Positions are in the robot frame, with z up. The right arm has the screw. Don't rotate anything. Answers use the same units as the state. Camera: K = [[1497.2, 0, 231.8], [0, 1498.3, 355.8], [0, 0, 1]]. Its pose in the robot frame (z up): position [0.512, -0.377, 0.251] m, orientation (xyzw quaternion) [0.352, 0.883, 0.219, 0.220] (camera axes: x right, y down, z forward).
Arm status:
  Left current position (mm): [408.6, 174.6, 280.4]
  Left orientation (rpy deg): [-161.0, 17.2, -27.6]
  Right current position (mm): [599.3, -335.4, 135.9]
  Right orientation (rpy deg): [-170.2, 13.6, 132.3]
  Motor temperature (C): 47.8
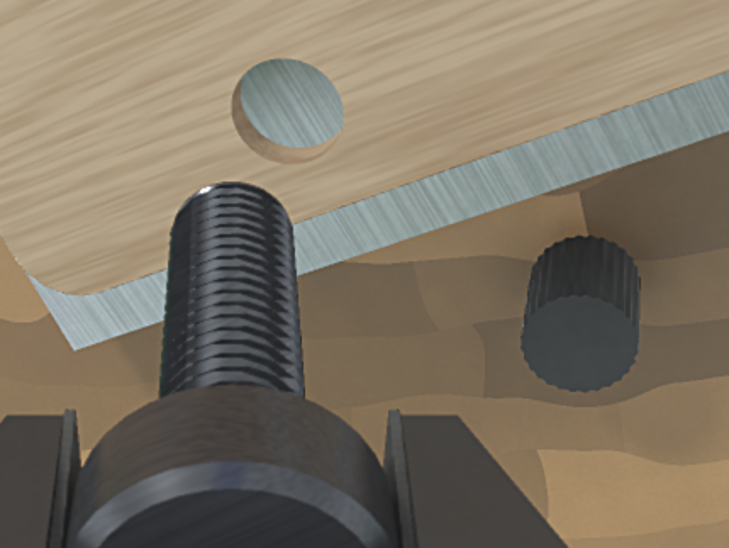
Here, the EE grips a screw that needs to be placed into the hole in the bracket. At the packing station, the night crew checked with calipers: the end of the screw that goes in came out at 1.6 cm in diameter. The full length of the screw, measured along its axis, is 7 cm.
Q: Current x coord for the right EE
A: 599.3

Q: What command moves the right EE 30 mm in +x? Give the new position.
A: [629.3, -335.4, 135.9]

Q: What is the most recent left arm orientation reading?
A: [-161.0, 17.2, -27.6]
